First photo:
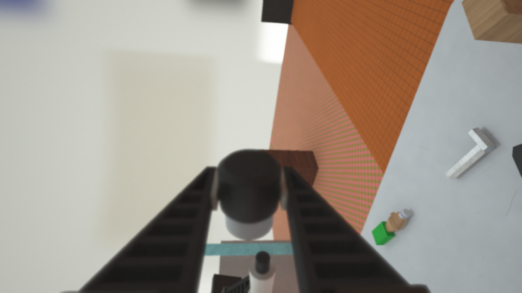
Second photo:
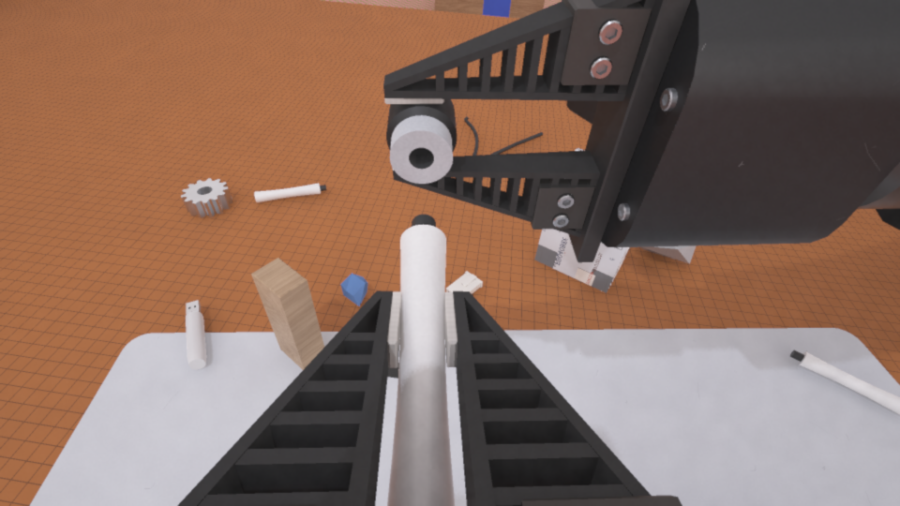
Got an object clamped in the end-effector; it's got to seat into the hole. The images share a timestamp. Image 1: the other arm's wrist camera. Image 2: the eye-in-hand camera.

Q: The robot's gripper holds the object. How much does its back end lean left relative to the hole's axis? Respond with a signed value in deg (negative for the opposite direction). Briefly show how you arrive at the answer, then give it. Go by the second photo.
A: Leading end at (423, 222)
50 mm back along its center line: (421, 442)
If it were straight, that would be at (421, 442)
The difference has a component of 0.0 px left
At about 6.45 px/mm, that's 0.0 / 6.45 = 0.0 mm
Its back end leans asin(0.0 / 50) = 0° that way
Answer: 0
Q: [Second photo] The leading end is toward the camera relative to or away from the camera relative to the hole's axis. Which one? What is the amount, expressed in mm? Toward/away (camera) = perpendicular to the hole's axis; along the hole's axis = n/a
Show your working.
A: The second photo: leading end at (423, 222), hole at (421, 158)
The first photo: leading end at (262, 257), hole at (249, 220)
Let g be the gap along the axis, d the offset away from the second photo's camera, and s the offset to the right in the second photo
s ≈ 0.7 mm
In the second photo it looks 14.8 mm out along the axis: 0.57 g + 0.82 d = 14.8
In the first photo it looks 13.2 mm out along the axis: 0.69 g - 0.04 d + 0.73 s = 13.2
Solving: g = 18.7 mm, d = 5.1 mm
Answer: Away, 5.1 mm
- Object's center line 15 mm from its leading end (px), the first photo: (261, 281)
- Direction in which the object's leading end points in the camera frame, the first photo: [0.03, -0.87, -0.49]
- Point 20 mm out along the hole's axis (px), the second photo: (420, 210)
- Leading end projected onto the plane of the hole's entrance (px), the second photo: (424, 174)
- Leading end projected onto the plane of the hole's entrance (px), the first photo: (264, 221)
